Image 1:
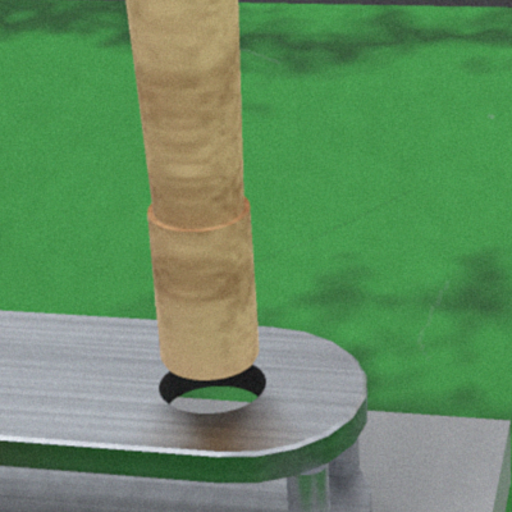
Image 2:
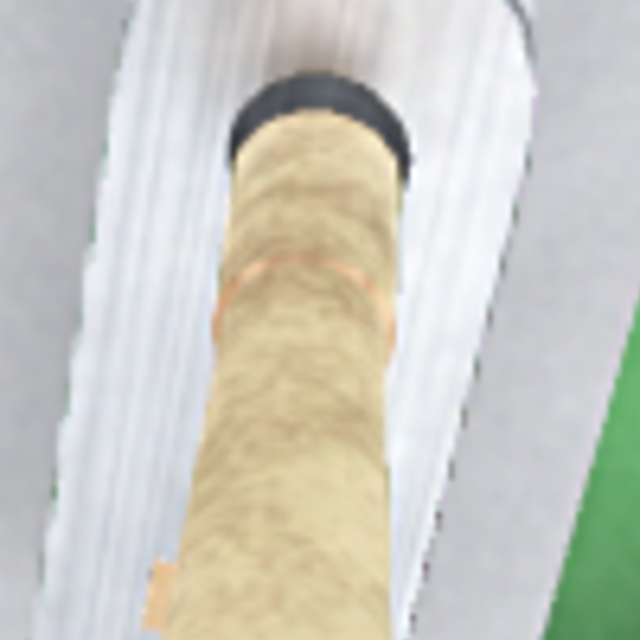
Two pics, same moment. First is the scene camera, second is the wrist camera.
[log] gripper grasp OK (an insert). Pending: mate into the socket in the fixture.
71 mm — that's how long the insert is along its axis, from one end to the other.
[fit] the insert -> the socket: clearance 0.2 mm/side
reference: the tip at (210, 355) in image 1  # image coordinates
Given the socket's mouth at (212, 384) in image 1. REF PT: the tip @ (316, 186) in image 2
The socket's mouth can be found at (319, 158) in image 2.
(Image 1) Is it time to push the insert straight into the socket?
Yes. It's lined up and straight, so push it straight in.
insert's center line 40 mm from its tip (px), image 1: (186, 48)
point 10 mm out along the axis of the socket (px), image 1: (206, 313)
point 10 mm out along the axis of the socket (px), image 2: (313, 227)
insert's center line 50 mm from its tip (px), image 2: (280, 612)
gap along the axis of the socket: 4.1 mm
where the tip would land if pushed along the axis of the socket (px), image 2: (319, 158)
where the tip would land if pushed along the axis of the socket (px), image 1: (212, 384)

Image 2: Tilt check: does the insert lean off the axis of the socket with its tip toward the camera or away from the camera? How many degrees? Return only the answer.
0°
